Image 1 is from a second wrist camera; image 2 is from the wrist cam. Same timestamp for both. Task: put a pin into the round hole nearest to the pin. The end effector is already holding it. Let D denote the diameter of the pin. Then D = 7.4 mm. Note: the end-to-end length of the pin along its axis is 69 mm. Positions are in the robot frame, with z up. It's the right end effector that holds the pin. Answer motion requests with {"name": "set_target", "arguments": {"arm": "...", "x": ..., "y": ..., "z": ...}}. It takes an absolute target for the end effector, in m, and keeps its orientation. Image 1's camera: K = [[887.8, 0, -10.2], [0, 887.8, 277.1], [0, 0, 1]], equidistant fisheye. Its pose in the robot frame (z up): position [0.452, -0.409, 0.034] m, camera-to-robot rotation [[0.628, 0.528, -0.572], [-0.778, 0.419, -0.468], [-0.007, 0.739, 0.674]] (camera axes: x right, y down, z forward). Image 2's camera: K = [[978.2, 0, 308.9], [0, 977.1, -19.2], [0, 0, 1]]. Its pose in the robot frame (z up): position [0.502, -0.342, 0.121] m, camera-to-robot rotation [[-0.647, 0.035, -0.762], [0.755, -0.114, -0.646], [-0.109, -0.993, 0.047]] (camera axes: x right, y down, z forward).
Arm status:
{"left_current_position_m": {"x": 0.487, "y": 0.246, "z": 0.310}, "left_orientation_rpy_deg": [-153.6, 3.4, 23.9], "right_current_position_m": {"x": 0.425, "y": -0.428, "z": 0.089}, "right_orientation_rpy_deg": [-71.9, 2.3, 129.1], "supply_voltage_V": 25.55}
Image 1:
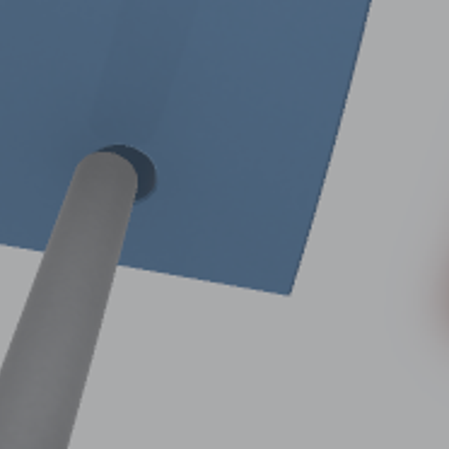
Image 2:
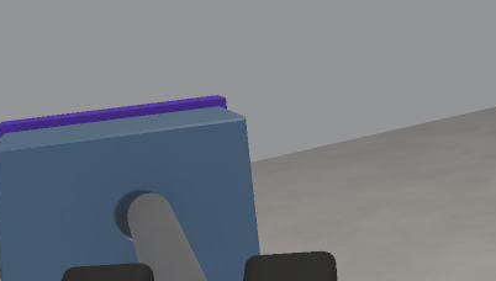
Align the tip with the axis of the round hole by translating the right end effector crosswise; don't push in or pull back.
{"name": "set_target", "arguments": {"arm": "right", "x": 0.426, "y": -0.429, "z": 0.089}}
